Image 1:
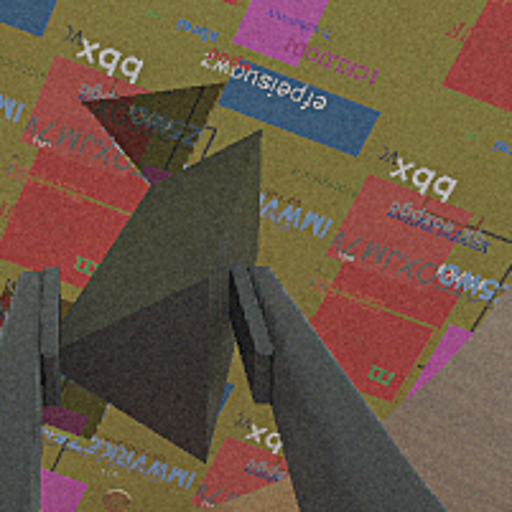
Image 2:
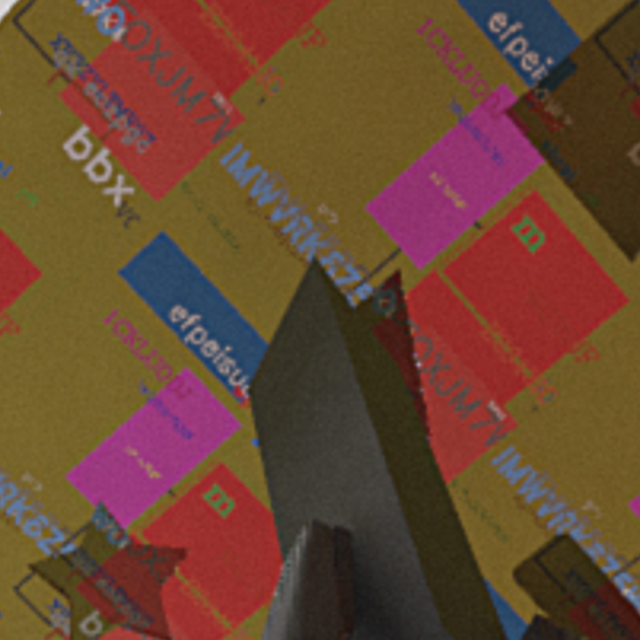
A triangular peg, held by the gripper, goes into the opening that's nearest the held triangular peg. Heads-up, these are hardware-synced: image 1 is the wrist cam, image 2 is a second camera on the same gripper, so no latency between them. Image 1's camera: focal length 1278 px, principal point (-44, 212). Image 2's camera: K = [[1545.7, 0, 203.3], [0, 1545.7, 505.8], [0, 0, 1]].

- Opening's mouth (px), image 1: (157, 131)
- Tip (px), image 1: (222, 189)
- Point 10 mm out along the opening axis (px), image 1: (160, 149)
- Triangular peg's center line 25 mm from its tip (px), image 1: (207, 225)
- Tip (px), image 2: (320, 338)
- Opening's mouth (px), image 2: (365, 363)
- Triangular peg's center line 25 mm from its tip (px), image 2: (346, 421)
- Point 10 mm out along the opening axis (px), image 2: (369, 379)
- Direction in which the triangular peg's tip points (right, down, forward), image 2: [-0.07, -0.51, 0.85]
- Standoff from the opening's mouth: 18.8 mm
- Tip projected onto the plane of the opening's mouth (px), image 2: (317, 310)
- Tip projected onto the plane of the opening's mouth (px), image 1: (212, 152)
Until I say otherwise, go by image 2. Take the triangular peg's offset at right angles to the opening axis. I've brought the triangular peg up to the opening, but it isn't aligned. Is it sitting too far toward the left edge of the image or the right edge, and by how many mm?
The left edge, 7.6 mm
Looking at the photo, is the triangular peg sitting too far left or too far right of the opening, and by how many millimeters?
Too far left, 7.6 mm
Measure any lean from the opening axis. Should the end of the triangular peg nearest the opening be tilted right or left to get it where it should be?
right
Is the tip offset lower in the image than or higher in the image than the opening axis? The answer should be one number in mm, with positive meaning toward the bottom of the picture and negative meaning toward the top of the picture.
-8.2
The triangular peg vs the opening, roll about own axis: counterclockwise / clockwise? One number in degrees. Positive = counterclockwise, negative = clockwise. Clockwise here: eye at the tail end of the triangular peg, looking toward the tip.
23
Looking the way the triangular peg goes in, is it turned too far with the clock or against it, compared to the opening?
Against it
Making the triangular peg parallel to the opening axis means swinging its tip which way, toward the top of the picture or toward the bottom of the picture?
Down
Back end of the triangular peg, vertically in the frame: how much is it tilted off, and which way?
12°, down
